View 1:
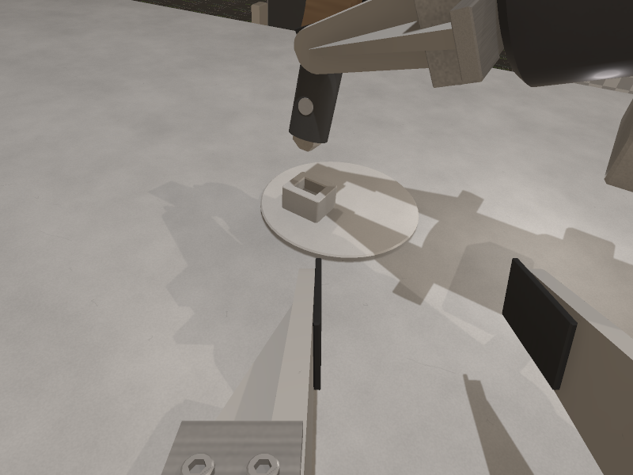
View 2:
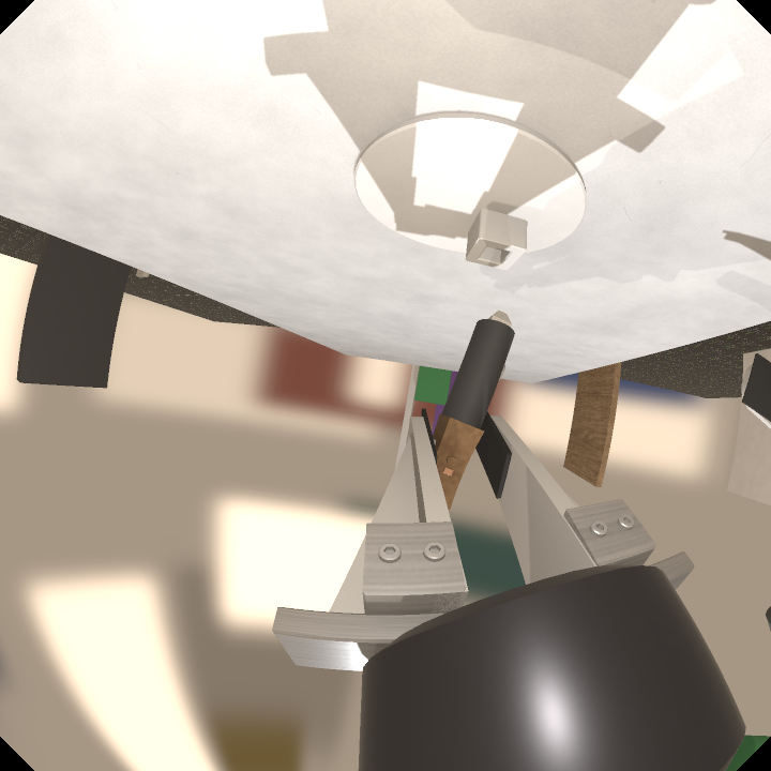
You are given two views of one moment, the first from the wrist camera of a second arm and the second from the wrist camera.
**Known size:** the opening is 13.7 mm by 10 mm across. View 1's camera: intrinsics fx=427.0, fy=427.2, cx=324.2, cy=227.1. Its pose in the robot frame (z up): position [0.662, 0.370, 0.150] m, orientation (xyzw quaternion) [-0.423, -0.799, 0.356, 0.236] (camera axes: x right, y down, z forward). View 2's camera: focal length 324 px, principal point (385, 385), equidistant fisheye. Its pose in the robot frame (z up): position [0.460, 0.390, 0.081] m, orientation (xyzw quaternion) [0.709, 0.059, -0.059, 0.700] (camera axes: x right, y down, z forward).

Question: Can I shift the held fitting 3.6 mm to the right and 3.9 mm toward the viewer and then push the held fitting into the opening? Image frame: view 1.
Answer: No. That move goes the wrong way. Tilt the held fitting's tail end 8 degrees to the left and 10 degrees toward the viewer, pivoting on its tip. Move the held fitting 3.6 mm to the right and 3.9 mm away from the viewer. Then slide it straight in.
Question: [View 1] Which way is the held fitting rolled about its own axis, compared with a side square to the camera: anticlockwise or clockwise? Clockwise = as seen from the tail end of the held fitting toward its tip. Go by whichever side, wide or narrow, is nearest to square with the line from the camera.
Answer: Clockwise
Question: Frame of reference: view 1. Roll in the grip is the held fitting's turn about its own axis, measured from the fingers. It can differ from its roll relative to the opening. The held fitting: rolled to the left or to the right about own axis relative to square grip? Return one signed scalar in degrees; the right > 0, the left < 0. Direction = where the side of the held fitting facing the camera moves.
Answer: 1
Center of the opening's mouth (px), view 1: (310, 185)
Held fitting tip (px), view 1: (305, 149)
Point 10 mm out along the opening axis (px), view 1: (311, 170)
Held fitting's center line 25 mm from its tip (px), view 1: (315, 99)
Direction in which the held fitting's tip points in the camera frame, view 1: [-0.21, 0.86, 0.47]
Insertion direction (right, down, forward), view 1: [-0.08, 0.77, 0.63]
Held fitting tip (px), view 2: (500, 313)
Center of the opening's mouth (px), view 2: (494, 255)
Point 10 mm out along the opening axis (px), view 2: (492, 277)
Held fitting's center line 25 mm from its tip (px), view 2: (480, 370)
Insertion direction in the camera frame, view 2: [0.17, -0.99, 0.01]
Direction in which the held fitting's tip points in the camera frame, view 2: [0.38, -0.92, 0.03]
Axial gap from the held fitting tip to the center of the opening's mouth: 24.4 mm
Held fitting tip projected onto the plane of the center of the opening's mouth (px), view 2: (505, 259)
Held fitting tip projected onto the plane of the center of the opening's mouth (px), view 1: (303, 189)
